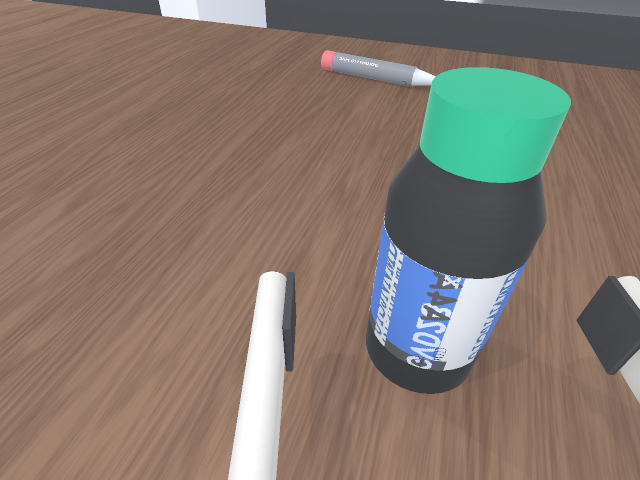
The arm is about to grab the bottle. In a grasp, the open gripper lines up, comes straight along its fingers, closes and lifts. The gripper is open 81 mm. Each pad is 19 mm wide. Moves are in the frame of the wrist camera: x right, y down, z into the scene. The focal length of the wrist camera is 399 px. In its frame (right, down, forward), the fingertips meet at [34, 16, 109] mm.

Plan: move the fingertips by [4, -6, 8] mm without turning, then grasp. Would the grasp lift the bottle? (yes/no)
yes

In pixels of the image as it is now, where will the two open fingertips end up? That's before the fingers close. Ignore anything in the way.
[309, 271] and [583, 274]
